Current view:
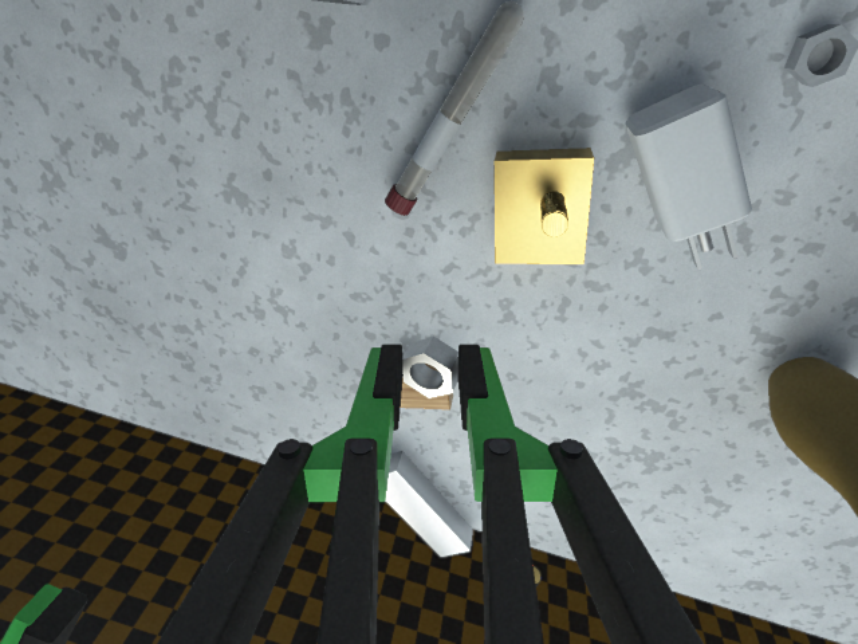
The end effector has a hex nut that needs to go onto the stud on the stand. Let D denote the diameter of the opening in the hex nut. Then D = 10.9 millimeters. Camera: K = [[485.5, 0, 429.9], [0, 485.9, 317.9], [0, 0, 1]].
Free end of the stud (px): (554, 224)
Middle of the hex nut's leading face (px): (436, 358)
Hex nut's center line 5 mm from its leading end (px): (430, 368)
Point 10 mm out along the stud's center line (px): (555, 235)
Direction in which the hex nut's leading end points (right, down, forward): [0.36, -0.59, 0.73]
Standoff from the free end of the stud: 51.7 mm
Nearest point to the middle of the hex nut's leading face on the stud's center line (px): (560, 294)
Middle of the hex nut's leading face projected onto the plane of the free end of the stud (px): (458, 281)
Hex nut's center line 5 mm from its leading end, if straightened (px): (433, 368)
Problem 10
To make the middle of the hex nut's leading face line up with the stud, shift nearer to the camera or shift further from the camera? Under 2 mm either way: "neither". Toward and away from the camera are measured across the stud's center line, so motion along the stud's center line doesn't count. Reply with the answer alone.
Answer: Nearer
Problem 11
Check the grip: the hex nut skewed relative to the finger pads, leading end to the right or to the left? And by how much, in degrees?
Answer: Right, 21°
